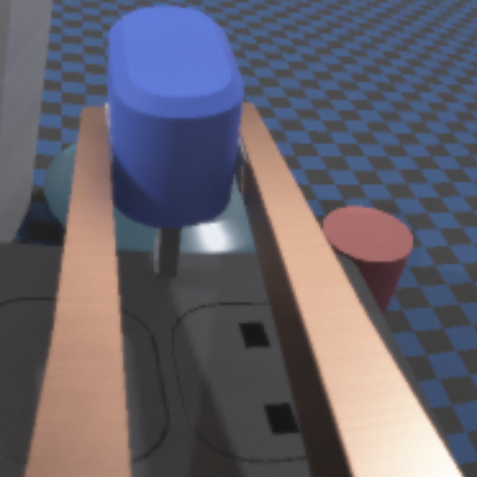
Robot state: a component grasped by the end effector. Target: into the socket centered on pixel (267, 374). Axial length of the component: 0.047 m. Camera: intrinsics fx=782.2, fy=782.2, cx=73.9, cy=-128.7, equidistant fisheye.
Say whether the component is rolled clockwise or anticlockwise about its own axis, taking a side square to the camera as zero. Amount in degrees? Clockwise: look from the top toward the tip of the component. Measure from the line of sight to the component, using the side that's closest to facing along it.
8° anticlockwise
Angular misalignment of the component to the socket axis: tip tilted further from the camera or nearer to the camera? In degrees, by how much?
7° further
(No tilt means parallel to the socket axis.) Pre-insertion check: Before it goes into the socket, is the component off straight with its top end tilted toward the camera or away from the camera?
Its top end is tilted 7° toward the camera.
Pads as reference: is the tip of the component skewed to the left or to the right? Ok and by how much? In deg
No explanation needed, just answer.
0°
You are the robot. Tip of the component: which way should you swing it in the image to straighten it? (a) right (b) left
b
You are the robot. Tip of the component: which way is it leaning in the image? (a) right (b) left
a
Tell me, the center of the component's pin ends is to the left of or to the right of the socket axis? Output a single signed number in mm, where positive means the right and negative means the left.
-28
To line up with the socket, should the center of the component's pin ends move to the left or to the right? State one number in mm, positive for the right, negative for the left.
28
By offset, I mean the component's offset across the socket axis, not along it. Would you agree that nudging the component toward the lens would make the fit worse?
No
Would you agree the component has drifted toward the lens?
No
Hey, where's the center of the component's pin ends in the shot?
[160, 234]
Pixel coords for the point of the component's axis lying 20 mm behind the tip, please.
[165, 163]
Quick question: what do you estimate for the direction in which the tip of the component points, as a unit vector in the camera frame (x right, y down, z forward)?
[0.00, 0.96, 0.28]
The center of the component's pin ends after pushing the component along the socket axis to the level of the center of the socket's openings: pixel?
[158, 244]
